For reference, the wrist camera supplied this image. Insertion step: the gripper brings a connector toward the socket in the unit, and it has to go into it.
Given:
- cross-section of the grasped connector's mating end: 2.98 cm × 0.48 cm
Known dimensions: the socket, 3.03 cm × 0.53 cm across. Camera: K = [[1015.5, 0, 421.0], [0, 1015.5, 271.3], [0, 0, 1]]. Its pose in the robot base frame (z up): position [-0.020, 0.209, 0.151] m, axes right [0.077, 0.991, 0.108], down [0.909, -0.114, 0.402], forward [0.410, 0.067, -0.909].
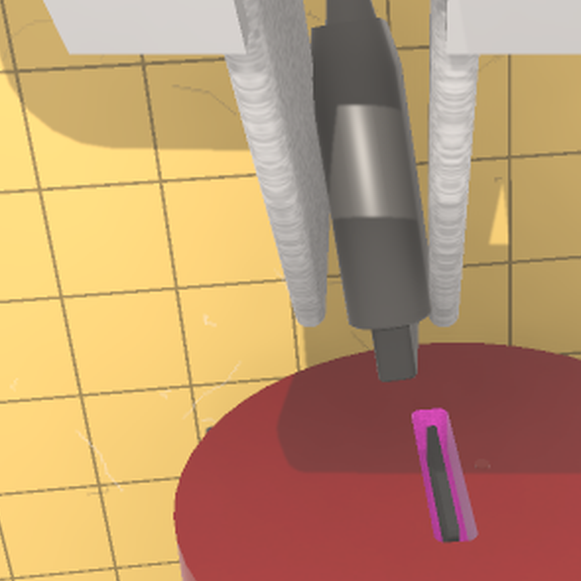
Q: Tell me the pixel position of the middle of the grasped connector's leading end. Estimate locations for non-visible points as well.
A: (401, 347)

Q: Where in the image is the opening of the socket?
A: (441, 468)

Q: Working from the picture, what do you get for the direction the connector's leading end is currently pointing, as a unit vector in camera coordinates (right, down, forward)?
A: [0.14, 0.97, 0.21]

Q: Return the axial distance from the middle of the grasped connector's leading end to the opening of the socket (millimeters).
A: 12.6 mm

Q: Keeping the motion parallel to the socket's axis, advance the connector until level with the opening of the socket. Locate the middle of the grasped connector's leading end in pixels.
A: (403, 424)

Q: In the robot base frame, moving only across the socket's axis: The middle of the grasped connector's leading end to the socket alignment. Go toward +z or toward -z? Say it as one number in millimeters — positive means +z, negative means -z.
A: 11.7

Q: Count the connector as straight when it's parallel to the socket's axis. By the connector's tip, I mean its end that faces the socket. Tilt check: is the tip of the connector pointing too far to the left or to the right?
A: right

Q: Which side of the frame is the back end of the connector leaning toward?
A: Left

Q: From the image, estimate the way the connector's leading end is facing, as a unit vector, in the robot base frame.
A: [0.98, 0.04, 0.21]

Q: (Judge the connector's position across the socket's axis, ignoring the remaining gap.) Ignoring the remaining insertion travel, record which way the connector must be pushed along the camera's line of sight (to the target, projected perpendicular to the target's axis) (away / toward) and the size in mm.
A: Toward, 11.2 mm

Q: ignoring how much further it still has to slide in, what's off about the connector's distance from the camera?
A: it's too far

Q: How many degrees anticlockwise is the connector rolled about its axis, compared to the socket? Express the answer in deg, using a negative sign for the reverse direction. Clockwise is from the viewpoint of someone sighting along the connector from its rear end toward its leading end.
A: -6

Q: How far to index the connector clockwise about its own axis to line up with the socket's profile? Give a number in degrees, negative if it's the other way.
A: -6

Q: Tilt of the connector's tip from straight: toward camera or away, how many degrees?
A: Toward, 12°

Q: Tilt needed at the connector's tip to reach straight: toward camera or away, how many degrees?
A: Away, 12°
